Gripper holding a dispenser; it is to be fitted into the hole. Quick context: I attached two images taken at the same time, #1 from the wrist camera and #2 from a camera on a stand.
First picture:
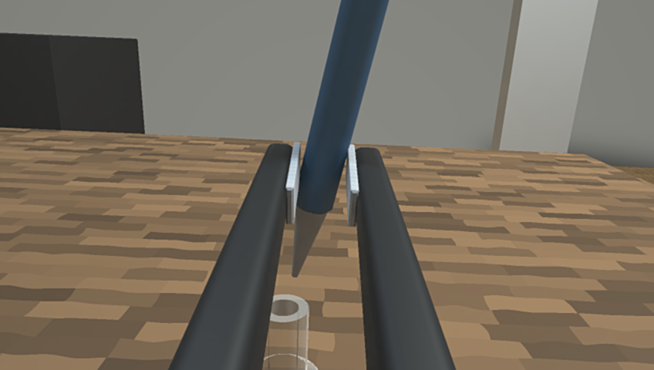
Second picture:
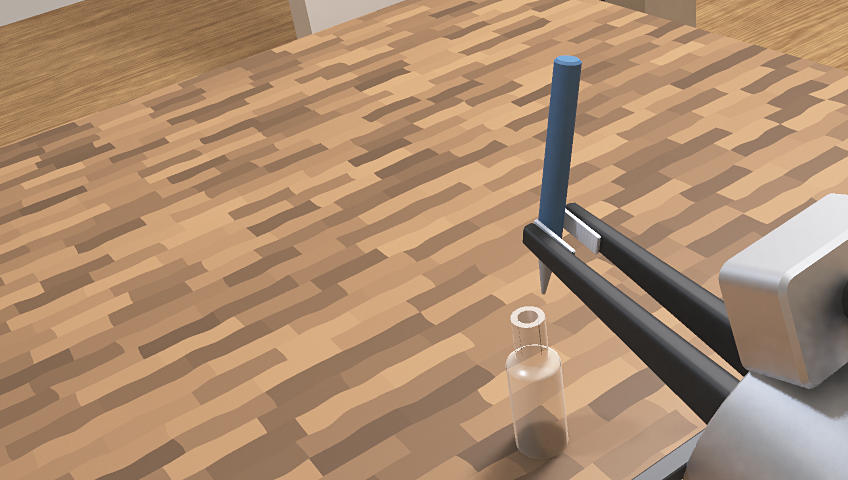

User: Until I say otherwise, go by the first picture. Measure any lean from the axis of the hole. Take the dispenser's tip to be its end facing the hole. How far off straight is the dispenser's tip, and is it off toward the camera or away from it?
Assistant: 2°, away from the camera
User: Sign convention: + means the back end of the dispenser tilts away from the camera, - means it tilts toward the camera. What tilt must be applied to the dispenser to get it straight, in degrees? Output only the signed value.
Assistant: +2
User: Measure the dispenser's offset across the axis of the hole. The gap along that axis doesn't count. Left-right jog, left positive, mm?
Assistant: 2.8 mm
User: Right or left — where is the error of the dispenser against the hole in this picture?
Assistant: Right
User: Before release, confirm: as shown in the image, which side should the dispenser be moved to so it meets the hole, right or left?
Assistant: Left
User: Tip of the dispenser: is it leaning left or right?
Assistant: Left.
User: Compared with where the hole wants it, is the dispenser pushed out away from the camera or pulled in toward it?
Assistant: Pulled in
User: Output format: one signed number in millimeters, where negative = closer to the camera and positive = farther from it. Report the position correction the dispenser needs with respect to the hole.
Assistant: 8.1
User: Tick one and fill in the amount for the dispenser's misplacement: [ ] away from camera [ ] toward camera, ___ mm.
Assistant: Toward camera, 8.1 mm
